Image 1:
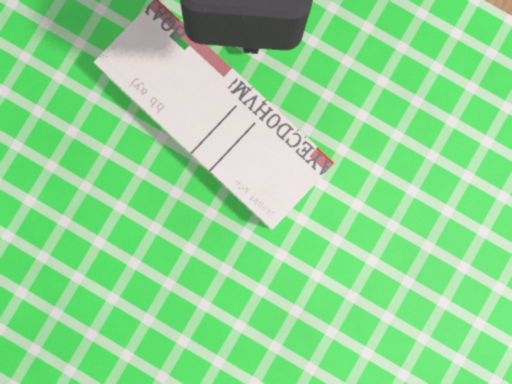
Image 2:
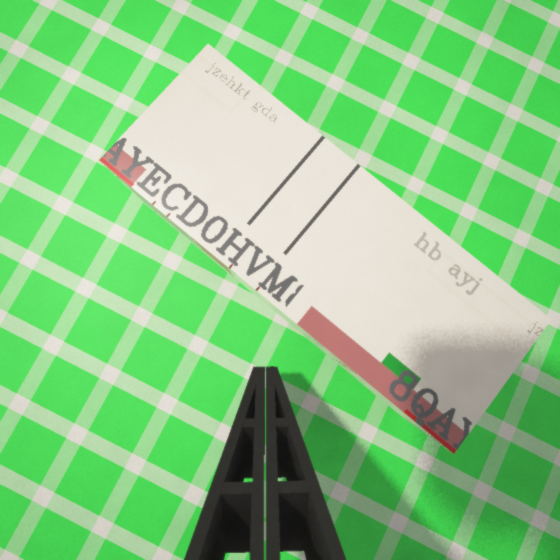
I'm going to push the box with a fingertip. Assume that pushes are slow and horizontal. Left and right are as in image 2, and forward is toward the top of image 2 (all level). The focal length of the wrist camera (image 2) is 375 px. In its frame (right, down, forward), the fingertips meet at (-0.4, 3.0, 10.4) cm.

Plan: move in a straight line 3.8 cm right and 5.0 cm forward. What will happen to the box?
It slides, and turns counterclockwise by about 45° (seen from above).

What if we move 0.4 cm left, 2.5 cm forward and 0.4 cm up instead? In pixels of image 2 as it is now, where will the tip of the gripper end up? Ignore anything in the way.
(250, 295)

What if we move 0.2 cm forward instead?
(265, 381)

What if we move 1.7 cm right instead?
(326, 387)

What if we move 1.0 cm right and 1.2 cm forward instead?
(300, 345)
